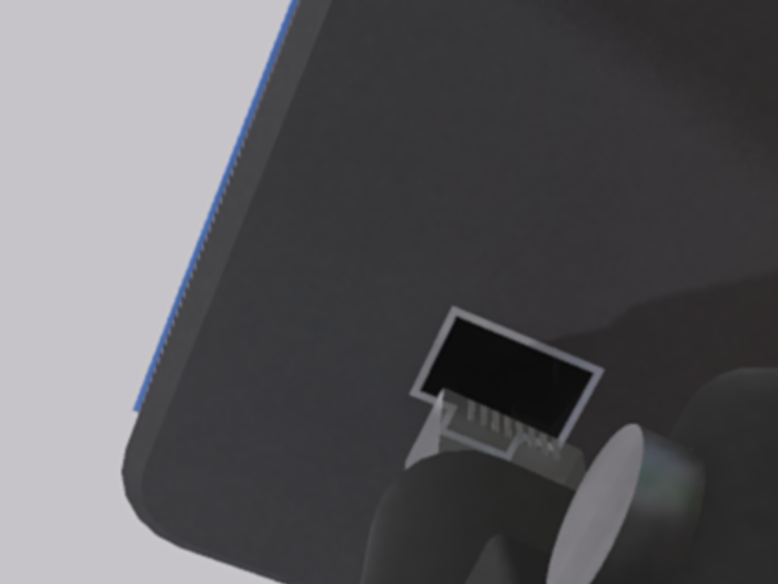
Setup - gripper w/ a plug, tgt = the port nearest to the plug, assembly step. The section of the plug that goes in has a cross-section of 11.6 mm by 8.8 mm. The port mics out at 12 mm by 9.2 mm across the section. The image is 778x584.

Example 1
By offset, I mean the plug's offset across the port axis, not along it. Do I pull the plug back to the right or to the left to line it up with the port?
right
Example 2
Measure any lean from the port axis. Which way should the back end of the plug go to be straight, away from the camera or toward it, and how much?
Away from the camera, 4.7 degrees.
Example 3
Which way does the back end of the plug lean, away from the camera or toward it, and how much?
Toward the camera, 4.7 degrees.
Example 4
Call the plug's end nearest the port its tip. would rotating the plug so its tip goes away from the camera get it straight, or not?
no
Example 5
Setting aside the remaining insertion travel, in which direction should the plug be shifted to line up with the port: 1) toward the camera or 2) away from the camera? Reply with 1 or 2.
1
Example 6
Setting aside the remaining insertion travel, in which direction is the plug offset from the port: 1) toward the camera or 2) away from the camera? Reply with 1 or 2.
2
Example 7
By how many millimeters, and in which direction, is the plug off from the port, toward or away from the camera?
3 mm away from the camera
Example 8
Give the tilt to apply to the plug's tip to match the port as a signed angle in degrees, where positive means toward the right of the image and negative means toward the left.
-2.8°
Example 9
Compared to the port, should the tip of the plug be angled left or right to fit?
Left.
